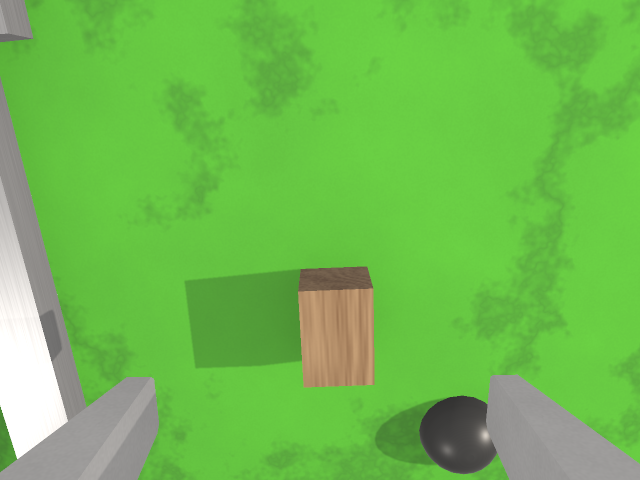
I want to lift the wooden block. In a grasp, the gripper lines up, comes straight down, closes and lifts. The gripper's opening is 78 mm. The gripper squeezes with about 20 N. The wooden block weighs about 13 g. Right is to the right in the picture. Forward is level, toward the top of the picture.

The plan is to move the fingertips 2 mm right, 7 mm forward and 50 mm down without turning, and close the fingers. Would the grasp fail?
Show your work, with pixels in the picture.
Open fingertips: [210, 293] and [447, 291]
Their height above the table: 25 mm
Way in: clear.
Between the pads: nothing. They close 3 mm short of it.
Answer: Yes
